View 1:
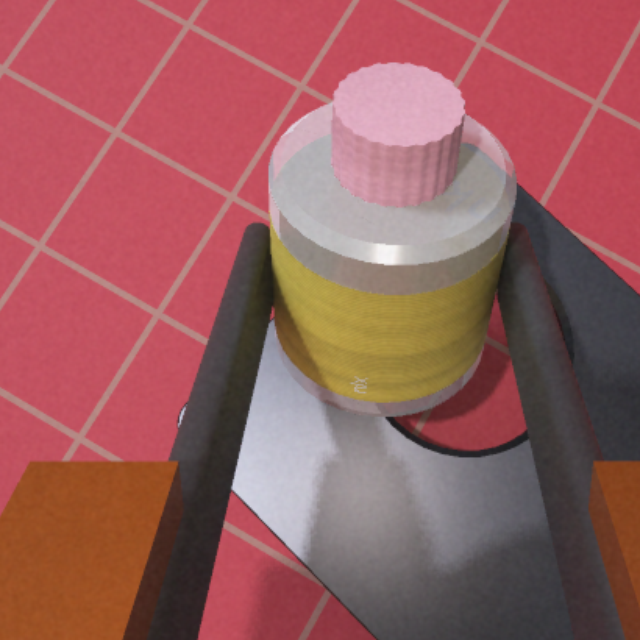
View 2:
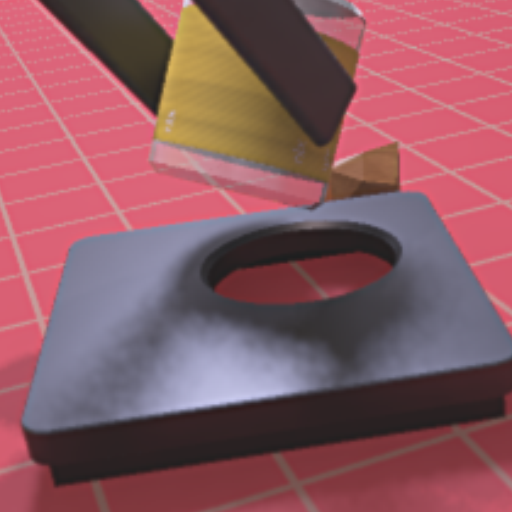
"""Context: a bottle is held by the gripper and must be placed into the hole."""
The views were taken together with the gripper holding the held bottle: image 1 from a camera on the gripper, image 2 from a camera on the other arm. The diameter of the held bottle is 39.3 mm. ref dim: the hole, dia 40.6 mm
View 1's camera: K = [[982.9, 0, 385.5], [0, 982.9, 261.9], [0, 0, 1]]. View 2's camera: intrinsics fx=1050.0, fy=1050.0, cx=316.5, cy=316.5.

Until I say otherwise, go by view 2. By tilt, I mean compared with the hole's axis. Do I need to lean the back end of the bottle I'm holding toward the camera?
Yes.
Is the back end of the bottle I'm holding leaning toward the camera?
No.
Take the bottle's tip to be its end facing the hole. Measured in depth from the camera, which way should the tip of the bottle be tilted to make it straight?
Away from the camera
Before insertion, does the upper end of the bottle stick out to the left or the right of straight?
right
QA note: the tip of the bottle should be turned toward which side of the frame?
Right
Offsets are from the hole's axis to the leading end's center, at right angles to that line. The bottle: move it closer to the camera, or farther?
Closer
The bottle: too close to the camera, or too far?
Too far
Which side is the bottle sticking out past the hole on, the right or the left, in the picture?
left
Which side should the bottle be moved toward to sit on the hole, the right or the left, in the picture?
right
